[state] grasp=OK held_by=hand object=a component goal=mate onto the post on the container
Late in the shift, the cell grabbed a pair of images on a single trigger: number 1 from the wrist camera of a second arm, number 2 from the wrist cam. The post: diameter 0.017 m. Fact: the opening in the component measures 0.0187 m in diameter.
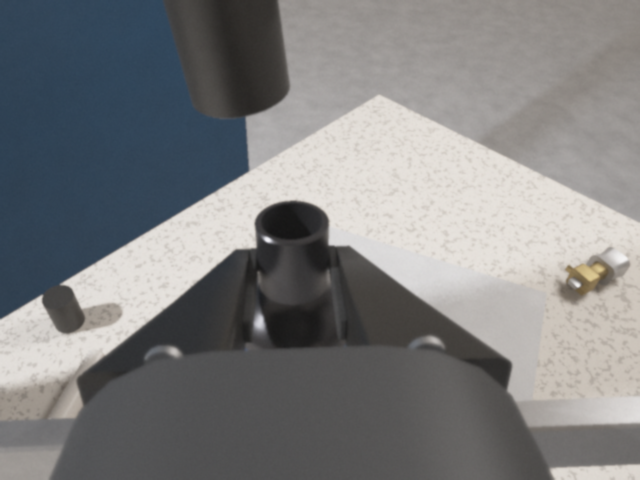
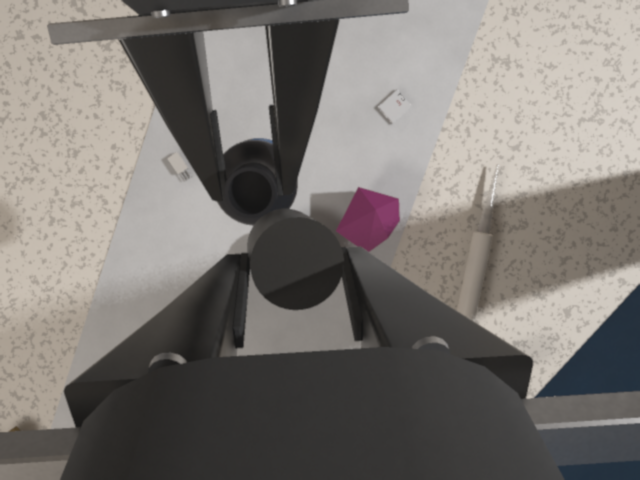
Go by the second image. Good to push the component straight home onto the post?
No. Tilt the component's back end 5.6° left and 4.8° down in the image, pivoting on its leading end. Move the component 11.1 mm left and 12.0 mm up in the image. Then slide it straight on.
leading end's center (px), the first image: (241, 93)
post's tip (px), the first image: (291, 220)
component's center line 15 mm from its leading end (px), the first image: (226, 22)
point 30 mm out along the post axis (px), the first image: (287, 93)
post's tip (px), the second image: (250, 192)
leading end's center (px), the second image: (285, 246)
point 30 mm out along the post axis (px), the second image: (242, 206)
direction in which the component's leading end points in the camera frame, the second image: [-0.13, -0.13, 0.98]
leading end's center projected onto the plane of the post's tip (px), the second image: (285, 229)
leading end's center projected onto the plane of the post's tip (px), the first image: (249, 190)
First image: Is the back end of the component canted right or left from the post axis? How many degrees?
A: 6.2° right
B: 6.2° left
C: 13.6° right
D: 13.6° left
B
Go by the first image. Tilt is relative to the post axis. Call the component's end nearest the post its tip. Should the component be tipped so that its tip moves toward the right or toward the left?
Its tip should move toward the left.
